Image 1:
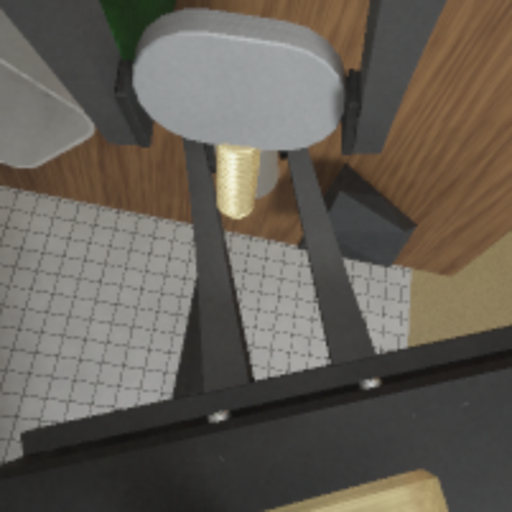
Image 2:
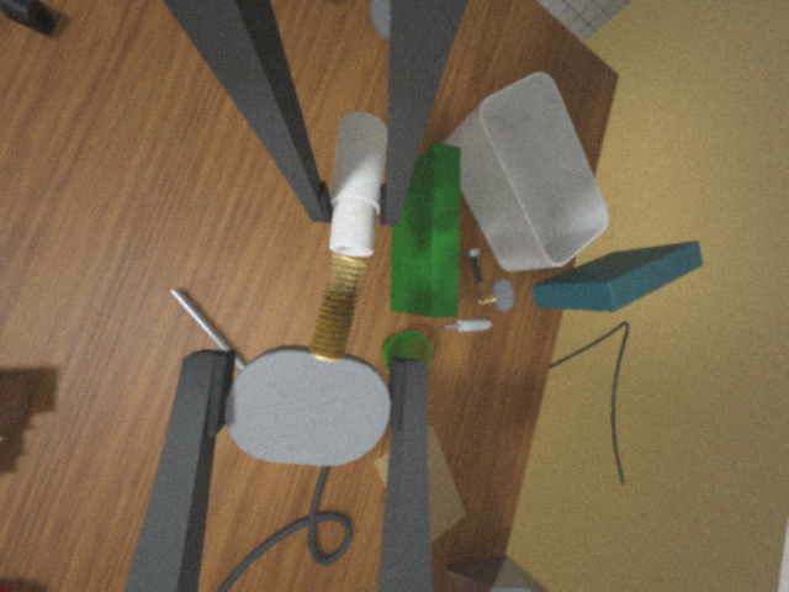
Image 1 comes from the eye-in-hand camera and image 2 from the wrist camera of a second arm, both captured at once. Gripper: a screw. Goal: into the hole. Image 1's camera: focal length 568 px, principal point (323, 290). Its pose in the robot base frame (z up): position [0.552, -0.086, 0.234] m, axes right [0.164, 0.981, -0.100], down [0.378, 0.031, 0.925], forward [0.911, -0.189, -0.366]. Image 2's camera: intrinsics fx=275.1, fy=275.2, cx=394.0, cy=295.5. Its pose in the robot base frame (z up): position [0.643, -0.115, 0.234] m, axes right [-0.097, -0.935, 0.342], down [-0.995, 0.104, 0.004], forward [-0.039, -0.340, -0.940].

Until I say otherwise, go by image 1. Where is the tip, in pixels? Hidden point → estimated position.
(235, 202)
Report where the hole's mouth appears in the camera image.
(235, 82)
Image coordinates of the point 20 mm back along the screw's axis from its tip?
(239, 138)
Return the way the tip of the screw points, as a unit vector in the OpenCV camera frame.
[-0.17, 0.43, 0.89]
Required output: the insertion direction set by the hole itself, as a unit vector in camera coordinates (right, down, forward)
[-0.04, 0.30, 0.95]
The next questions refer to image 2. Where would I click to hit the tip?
(350, 258)
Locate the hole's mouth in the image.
(351, 251)
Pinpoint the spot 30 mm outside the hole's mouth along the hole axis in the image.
(343, 338)
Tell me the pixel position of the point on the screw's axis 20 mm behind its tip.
(327, 351)
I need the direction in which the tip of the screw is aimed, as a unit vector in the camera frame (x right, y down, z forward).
[0.24, -0.97, -0.01]
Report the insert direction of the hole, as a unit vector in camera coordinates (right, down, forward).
[0.08, -0.99, 0.10]
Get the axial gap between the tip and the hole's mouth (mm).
10.9
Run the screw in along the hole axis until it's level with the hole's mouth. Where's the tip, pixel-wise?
(354, 208)
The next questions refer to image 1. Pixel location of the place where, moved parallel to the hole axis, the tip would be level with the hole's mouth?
(240, 224)
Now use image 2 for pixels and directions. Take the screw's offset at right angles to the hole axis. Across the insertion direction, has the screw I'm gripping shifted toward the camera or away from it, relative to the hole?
It has shifted toward the camera.
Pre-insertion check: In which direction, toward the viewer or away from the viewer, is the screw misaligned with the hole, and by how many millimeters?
Toward the viewer, 38.0 mm
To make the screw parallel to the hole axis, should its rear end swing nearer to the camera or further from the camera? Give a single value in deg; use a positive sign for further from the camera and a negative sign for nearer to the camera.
-8
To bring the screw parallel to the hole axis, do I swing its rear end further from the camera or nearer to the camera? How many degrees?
8° nearer
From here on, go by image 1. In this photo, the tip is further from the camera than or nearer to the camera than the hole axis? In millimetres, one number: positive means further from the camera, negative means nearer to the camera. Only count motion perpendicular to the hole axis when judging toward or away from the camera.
-37.6
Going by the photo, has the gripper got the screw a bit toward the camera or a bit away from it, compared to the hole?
A bit toward the camera, 37.6 mm.
